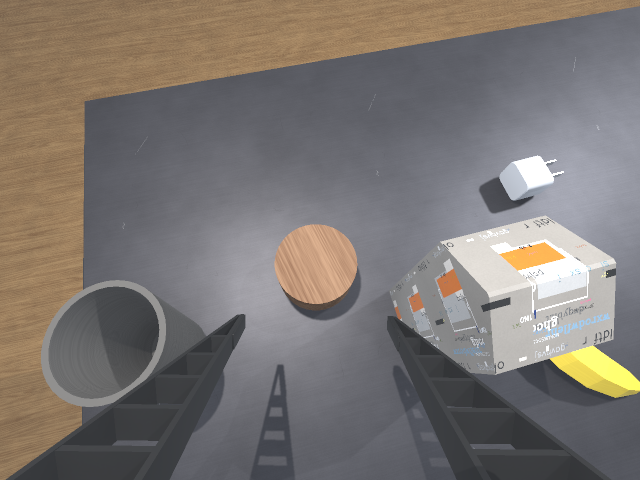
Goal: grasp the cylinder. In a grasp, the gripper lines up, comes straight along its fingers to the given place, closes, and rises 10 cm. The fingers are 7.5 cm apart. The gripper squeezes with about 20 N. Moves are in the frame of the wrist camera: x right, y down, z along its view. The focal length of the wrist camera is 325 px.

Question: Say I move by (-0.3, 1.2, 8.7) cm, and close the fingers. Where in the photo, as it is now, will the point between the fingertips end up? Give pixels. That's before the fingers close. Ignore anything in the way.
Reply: (313, 309)

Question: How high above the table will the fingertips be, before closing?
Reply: 0.4 cm

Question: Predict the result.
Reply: A finger catches its edge, and pushes it aside.
